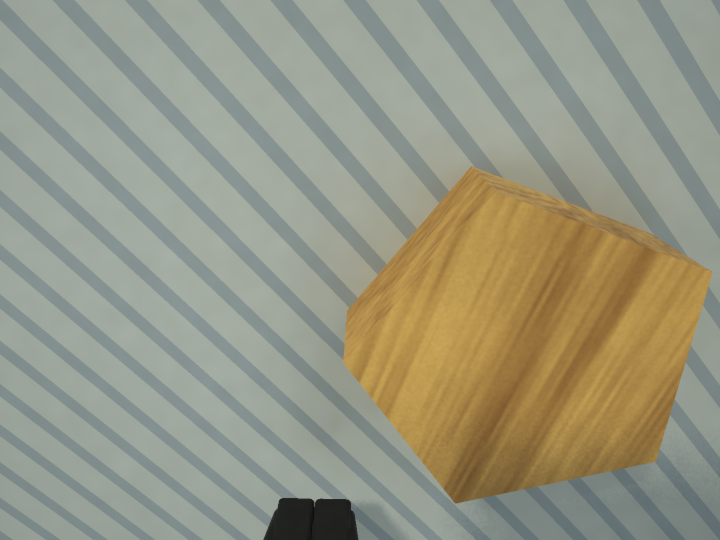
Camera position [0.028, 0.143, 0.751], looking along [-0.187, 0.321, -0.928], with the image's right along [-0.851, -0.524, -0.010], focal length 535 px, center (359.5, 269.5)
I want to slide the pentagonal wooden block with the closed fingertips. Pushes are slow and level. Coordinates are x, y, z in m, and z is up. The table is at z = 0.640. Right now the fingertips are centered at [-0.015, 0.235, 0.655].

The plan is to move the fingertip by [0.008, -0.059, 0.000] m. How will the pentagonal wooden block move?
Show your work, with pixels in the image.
The push goes from [315, 513] to [427, 306].
In the image, it goes mostly up.
The center of mass is at [515, 340]. Projected to the push's height, it's at [520, 349].
The push's line passes left of the center of mass.
Pushing up, left of the center of mass, turns it clockwise.
Answer: It slides, and turns clockwise by about 35° (seen from above).
